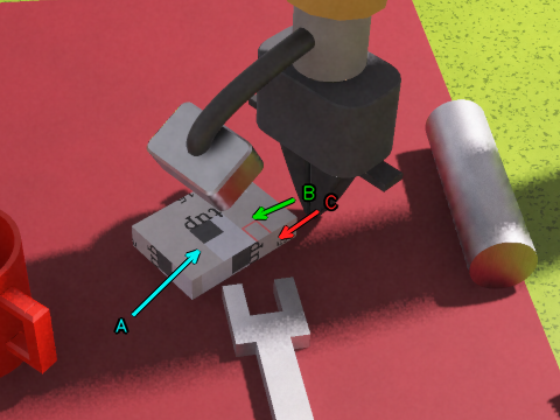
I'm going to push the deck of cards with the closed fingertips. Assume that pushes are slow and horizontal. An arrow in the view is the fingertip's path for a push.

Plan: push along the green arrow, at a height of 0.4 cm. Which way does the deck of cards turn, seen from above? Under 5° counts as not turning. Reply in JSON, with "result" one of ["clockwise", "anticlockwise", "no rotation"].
{"result": "no rotation"}
